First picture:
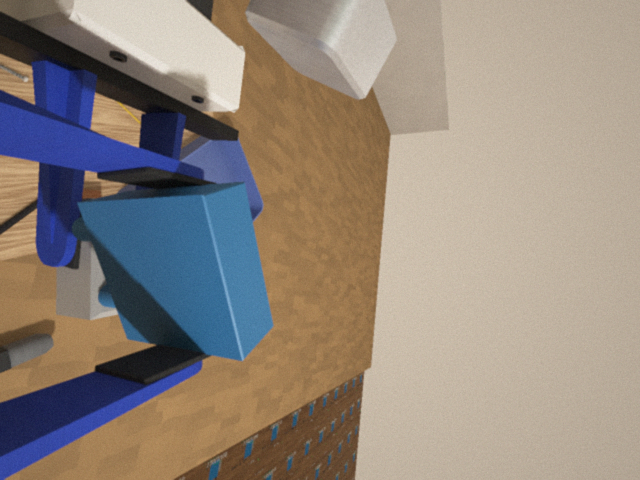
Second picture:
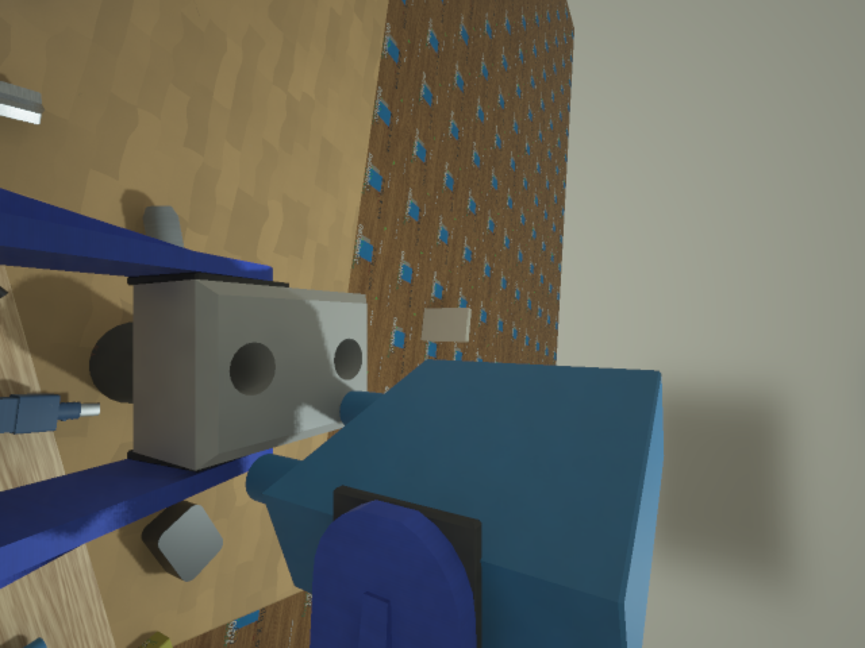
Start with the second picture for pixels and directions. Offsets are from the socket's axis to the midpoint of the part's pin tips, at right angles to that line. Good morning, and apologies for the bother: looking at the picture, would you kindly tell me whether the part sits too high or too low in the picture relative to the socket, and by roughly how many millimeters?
Too low, by 14 mm

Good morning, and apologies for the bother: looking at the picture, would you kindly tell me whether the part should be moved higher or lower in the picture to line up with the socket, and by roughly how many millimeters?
Higher, by 14 mm

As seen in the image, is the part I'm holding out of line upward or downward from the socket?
downward

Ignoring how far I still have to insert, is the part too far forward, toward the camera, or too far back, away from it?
It's too far back.

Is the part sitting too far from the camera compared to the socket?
Yes

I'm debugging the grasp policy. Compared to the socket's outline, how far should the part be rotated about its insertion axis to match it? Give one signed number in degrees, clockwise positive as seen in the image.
20°

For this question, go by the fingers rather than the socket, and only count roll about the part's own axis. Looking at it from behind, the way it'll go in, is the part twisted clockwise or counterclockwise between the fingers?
counterclockwise

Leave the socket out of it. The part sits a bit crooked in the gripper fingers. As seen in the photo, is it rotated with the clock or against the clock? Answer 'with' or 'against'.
against
